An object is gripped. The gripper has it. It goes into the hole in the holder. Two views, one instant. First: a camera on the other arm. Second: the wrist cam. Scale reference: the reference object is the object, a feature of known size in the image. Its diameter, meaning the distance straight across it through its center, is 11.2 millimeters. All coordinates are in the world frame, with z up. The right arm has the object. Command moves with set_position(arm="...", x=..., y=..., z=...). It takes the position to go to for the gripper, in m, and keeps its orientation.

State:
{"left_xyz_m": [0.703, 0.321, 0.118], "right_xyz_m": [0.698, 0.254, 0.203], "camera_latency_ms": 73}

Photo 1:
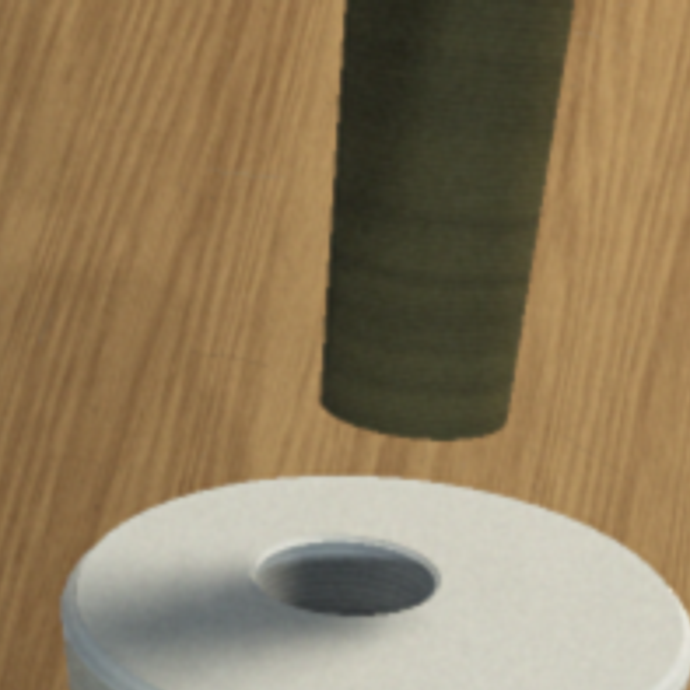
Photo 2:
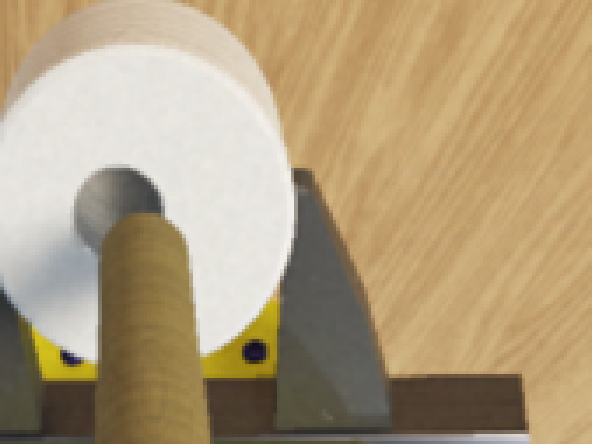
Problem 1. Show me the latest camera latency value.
73 ms

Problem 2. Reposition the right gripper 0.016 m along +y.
set_position(arm="right", x=0.698, y=0.270, z=0.203)
